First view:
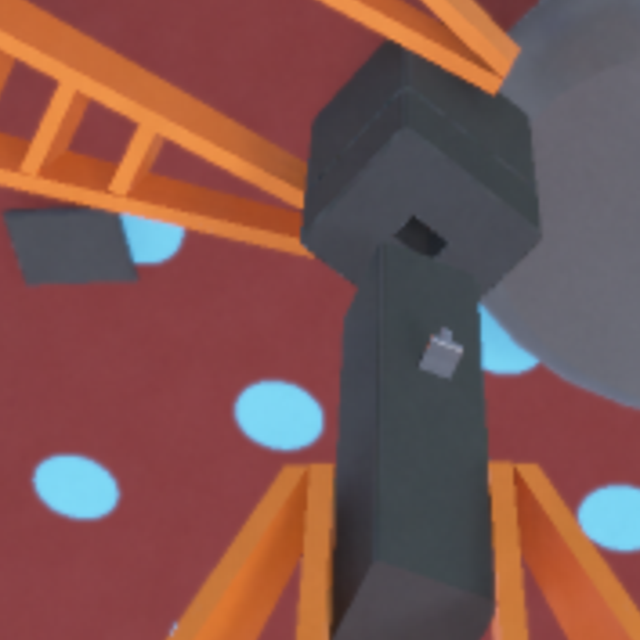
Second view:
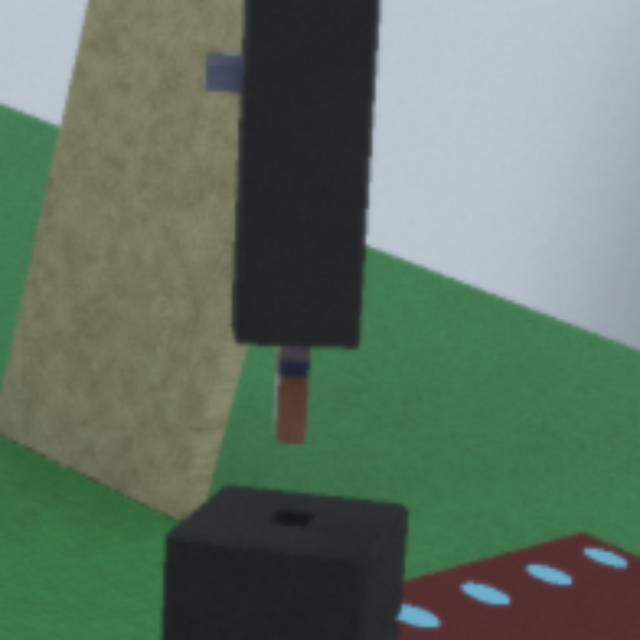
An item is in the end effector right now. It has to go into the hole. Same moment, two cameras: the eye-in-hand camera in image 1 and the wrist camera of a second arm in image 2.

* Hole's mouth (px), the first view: (420, 240)
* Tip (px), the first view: (410, 260)
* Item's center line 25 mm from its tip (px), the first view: (410, 416)
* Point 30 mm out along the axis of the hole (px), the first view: (420, 422)
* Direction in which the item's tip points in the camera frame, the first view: [-0.01, -0.52, 0.86]
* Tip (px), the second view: (288, 438)
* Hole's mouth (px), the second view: (291, 517)
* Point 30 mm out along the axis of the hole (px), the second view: (317, 76)
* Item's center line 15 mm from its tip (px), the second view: (299, 217)
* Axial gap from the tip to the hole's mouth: 6 mm
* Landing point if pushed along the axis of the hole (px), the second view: (283, 521)
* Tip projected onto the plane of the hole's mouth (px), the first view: (410, 228)
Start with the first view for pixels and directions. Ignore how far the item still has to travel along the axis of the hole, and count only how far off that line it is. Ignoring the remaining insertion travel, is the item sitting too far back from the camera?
No.
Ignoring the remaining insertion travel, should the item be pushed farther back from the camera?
Yes.
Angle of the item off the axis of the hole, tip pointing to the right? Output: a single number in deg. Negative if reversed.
0
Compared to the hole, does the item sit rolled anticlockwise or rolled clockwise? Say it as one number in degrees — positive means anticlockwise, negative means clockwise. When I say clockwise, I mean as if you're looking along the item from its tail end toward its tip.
+17
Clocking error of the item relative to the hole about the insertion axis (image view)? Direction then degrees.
CCW 17 deg
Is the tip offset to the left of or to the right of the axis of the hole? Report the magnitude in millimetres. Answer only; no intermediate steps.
Left, 1 mm
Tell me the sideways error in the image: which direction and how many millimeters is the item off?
Left, 1 mm
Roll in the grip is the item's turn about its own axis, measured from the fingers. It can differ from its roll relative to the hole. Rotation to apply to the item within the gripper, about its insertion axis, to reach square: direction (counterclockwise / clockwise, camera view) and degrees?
counterclockwise, 24°
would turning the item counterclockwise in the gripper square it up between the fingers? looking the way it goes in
yes
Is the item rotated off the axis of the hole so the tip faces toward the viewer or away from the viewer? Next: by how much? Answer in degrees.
0 degrees
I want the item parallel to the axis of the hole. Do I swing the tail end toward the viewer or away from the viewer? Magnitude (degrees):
0 degrees
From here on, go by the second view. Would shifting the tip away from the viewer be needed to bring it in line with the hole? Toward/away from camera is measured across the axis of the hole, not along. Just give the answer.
Yes
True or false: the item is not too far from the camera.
True
